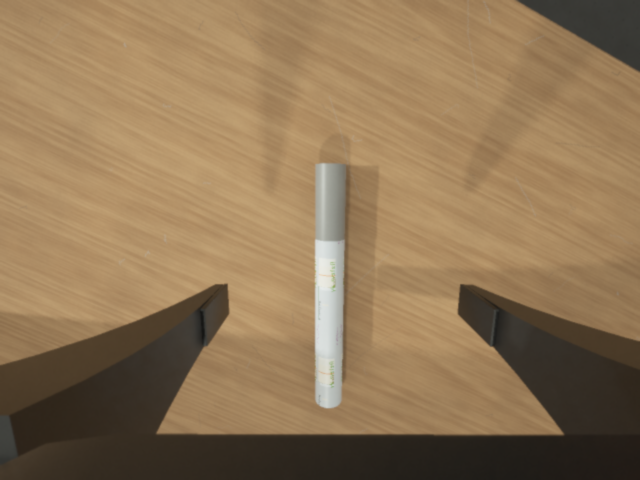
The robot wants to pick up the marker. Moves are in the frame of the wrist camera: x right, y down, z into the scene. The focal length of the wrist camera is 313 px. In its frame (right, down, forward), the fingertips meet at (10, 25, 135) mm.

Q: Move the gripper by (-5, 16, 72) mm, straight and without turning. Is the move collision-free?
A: No.

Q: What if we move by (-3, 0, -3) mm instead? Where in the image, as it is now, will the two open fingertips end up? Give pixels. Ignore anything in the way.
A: (219, 299) and (452, 300)

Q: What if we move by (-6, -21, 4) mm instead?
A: (218, 250) and (442, 250)

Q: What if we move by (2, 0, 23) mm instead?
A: (246, 289) and (441, 290)
